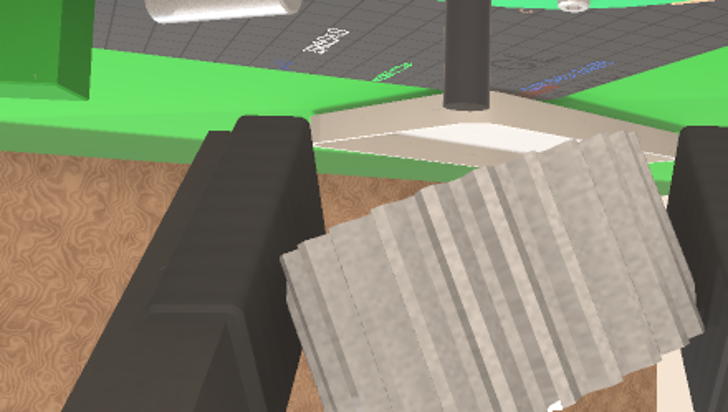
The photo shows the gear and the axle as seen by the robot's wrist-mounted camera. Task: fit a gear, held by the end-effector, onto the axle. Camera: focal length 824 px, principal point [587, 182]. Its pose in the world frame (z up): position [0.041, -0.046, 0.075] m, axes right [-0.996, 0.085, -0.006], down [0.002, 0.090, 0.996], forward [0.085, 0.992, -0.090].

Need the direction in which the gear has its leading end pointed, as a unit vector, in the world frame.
[0.36, -0.04, -0.93]
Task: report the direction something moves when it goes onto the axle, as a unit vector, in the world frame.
[0.00, 0.00, -1.00]
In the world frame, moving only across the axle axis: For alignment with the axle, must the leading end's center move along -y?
no
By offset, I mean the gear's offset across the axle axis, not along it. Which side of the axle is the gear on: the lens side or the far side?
the lens side
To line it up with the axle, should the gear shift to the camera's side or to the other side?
the other side
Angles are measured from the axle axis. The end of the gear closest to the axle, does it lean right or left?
It leans left.
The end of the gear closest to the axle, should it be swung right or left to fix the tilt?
It should be swung right.
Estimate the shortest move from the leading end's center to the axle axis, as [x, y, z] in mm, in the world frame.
[2.3, 10.5, 0.0]
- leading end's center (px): [462, 201]
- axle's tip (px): [466, 107]
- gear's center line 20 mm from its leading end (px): [524, 367]
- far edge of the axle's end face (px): [466, 111]
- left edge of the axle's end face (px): [442, 106]
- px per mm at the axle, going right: 7.9
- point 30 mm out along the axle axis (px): [461, 344]
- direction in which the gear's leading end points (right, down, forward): [-0.36, -0.93, 0.08]
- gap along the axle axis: 13 mm
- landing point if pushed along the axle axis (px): [464, 90]
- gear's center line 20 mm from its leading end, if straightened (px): [458, 380]
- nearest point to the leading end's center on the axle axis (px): [464, 207]
